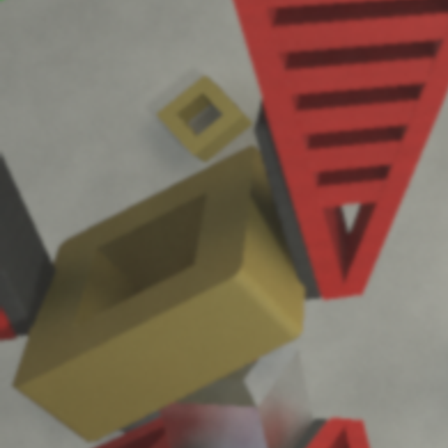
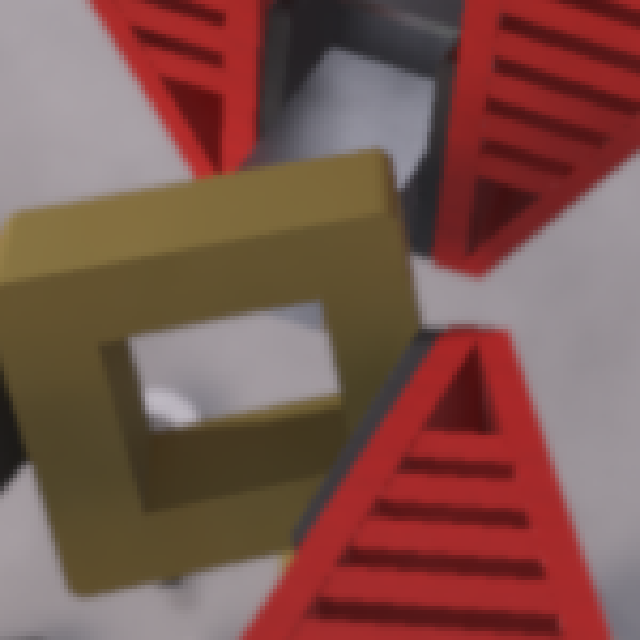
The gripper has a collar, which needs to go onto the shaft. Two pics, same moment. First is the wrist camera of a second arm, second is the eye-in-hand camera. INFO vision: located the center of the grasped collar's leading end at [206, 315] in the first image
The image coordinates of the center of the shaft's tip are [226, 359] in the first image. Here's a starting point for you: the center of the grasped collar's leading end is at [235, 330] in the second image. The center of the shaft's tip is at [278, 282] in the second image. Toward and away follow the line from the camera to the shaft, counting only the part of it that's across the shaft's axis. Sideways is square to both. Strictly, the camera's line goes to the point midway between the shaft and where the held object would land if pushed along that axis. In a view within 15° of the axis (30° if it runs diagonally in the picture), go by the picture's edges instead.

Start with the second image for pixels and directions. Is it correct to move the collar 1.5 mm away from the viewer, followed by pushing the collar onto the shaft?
Not yet. Swing the collar's tail end 16.0 degrees to the left and 21.6 degrees away from the viewer, pivoting on its leading end. Turn it 18.4 degrees clockwise, as seen from its tail end. Then make that move, and push it straight on.
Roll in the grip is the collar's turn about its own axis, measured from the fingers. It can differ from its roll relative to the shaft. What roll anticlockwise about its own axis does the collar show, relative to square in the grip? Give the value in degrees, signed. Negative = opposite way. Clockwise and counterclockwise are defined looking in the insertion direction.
4.0
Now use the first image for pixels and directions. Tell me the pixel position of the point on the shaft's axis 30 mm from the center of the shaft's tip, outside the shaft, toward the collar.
[165, 108]
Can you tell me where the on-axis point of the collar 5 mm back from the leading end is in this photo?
[174, 285]
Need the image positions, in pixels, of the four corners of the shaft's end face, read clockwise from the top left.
[210, 340], [271, 343], [243, 380], [180, 376]
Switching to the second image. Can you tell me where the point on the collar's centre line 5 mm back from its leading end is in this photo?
[233, 370]
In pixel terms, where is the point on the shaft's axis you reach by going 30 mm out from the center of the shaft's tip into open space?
[49, 608]
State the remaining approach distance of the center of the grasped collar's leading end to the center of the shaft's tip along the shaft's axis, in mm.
6.9 mm
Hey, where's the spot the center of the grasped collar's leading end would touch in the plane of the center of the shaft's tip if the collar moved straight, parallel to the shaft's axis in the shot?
[280, 266]
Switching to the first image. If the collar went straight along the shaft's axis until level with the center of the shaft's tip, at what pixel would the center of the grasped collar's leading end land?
[219, 367]
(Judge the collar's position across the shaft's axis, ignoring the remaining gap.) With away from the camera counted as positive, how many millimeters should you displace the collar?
1.3 mm
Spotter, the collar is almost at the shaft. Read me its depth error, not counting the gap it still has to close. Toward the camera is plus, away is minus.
+1.3 mm
